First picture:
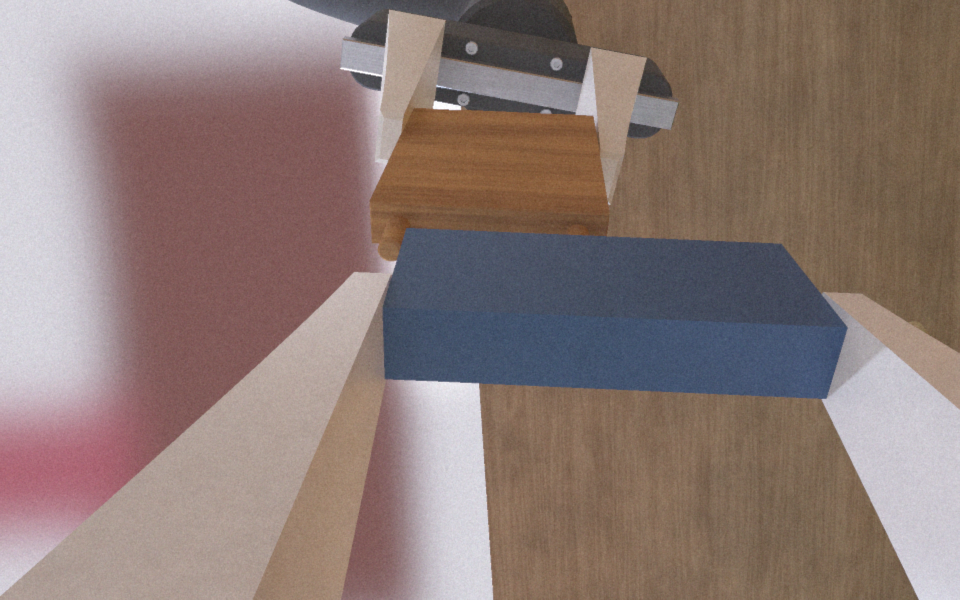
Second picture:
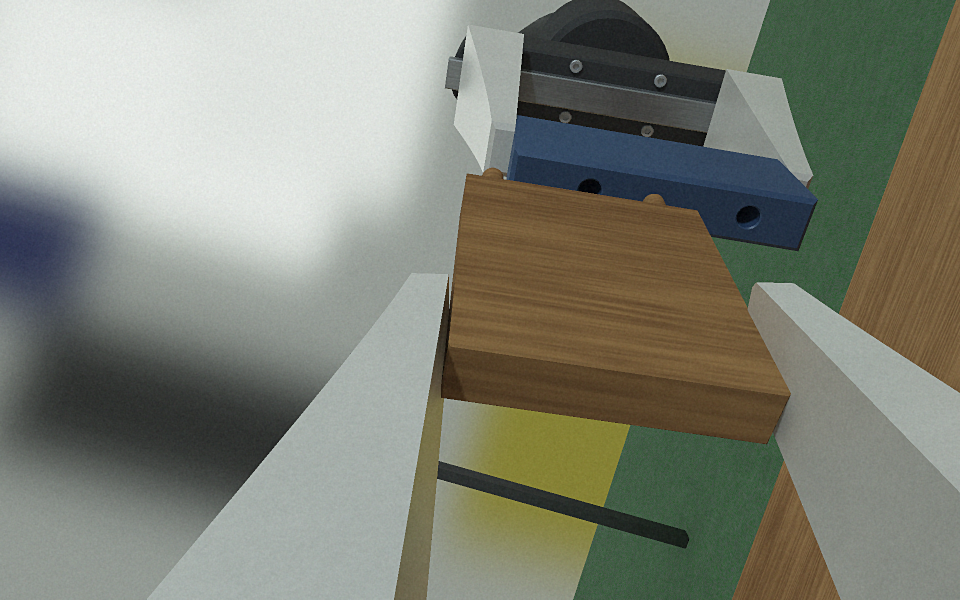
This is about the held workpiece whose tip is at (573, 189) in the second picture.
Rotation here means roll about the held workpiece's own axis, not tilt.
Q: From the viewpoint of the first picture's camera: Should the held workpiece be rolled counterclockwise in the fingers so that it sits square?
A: no

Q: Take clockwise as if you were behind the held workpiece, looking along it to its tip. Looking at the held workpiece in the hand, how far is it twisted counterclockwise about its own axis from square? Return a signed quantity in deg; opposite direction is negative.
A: -8.1

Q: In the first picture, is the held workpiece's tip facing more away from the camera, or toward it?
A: toward
